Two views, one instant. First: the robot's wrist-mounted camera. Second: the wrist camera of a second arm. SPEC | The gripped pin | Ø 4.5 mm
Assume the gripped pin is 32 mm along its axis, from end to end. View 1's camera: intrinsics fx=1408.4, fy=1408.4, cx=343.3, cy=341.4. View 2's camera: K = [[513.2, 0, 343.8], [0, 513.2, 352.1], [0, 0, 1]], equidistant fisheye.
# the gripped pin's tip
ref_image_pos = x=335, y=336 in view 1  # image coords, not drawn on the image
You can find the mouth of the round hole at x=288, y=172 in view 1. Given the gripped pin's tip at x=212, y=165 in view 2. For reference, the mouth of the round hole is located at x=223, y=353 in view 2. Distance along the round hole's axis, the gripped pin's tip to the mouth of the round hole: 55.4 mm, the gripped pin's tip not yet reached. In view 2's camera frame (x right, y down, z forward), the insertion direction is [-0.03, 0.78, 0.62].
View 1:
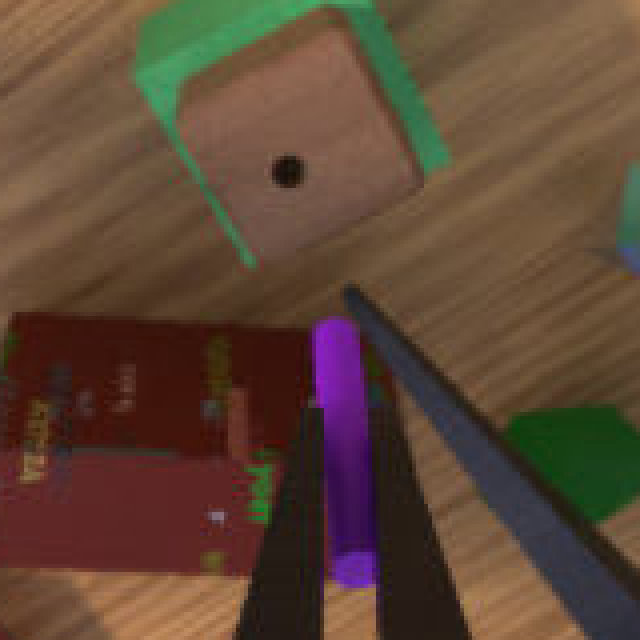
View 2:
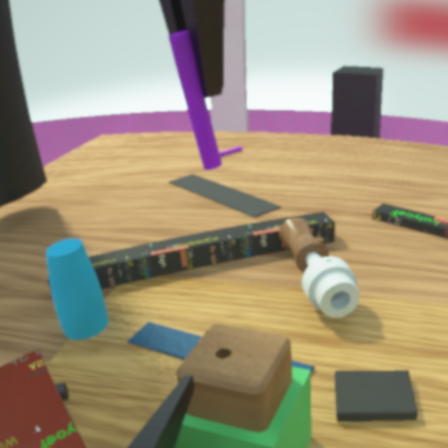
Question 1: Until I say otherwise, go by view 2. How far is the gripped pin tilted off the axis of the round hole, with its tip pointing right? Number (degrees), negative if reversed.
9.8
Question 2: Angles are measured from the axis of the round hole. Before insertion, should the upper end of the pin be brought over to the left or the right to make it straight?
right
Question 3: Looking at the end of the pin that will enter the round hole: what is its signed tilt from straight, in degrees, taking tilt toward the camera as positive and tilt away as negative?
-4.8°
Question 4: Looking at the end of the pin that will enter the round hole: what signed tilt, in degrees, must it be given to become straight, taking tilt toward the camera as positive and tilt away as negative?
4.8°
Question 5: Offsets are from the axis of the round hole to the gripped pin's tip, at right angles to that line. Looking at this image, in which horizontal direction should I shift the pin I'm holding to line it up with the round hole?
To the left.
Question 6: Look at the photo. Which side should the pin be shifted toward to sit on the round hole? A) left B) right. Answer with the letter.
A
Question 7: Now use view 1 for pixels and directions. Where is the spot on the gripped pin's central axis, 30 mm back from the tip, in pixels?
x=356, y=549
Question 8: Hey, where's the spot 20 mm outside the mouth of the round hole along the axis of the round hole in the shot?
x=297, y=227
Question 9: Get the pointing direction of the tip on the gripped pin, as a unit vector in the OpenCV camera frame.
[-0.07, -0.61, 0.79]
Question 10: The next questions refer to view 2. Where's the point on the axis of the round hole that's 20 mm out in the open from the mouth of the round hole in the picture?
x=215, y=294
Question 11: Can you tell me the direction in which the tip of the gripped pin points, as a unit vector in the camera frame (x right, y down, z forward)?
[0.12, 0.69, 0.71]
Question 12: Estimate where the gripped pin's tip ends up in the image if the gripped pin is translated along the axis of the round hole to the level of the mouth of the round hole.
x=233, y=352
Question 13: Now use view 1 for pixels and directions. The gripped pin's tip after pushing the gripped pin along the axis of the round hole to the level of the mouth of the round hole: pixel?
x=300, y=156
